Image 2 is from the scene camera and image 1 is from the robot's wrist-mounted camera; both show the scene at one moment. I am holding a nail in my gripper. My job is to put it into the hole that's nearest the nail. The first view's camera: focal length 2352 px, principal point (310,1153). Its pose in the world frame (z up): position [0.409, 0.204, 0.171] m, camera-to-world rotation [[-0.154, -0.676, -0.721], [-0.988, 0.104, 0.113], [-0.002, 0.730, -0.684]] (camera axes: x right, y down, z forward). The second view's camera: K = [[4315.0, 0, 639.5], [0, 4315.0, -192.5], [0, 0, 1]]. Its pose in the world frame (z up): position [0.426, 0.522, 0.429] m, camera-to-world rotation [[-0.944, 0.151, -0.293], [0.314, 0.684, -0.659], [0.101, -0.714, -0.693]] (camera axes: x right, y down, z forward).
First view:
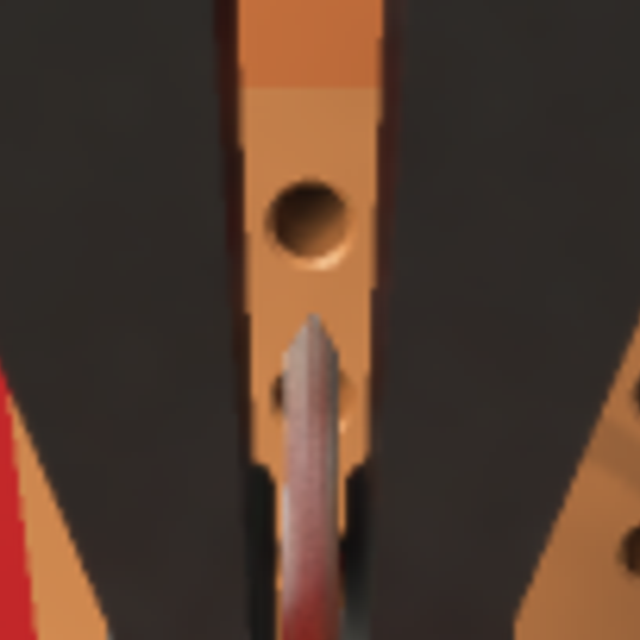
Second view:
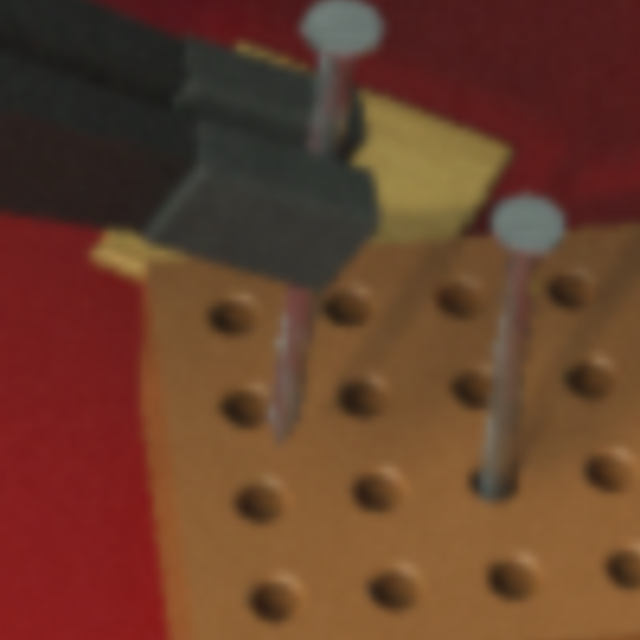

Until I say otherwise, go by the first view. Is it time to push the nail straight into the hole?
No. Tilt the nail's tail end 3 degrees toward the camera, pivoting on its tip. Shift the nail 1.9 mm toward the camera. Then guide it straight in.
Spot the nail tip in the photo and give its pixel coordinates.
(312,316)
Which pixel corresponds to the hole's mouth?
(311,225)
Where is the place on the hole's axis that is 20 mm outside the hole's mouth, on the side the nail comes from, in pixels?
(310,356)
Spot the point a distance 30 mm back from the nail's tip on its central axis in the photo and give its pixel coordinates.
(311,560)
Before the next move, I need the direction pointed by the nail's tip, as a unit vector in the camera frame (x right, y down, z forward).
[0.00, -0.76, 0.65]
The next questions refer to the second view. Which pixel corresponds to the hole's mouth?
(261,500)
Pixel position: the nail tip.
(280,445)
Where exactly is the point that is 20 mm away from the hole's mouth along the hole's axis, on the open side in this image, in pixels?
(268,399)
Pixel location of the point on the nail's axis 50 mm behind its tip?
(320,174)
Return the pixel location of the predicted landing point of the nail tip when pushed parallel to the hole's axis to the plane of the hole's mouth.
(276,498)
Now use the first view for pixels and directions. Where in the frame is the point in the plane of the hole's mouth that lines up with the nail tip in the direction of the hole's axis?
(312,249)
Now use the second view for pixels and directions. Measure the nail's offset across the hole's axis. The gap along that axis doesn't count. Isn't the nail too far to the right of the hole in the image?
Yes
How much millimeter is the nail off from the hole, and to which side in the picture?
1.8 mm to the right
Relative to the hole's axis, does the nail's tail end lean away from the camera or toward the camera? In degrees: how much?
0 degrees
